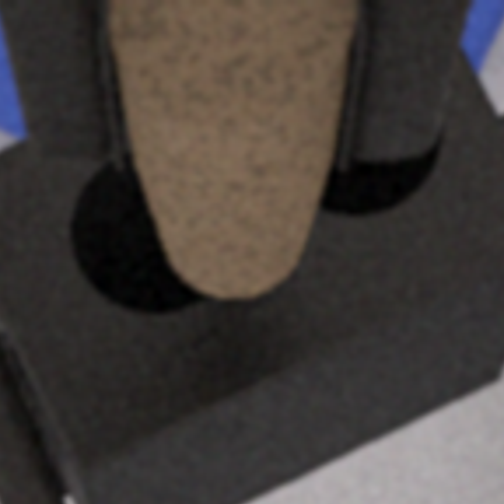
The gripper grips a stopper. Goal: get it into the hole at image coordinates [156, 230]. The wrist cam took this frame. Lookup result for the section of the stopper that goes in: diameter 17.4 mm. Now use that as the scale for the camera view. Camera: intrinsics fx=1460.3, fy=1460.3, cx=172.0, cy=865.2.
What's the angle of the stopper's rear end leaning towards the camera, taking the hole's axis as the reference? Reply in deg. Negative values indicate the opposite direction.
0

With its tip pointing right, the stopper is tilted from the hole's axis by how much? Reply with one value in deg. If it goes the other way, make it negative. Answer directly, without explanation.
1

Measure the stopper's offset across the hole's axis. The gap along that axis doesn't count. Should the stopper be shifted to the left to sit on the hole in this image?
Yes

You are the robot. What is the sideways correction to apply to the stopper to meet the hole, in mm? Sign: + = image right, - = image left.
-7.8 mm

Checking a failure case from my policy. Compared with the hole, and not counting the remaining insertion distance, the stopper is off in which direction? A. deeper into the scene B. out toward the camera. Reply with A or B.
B

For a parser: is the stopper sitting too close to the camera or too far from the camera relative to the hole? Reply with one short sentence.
It is too close to the camera.

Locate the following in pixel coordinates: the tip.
(234, 228)

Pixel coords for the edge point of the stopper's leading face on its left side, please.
(163, 232)

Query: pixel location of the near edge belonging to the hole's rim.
(159, 314)

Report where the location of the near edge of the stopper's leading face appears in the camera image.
(237, 297)

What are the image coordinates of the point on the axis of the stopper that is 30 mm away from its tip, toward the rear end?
(231, 28)

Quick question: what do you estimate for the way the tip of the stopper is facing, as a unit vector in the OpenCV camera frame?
[0.05, 0.07, 1.00]

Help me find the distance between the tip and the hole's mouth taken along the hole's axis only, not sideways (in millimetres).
11.6 mm

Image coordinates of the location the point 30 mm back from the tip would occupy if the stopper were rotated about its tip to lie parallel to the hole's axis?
(237, 31)

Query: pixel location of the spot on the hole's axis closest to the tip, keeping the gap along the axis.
(151, 170)

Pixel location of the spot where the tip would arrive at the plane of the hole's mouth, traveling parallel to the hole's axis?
(233, 283)

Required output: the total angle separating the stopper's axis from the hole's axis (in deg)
1°
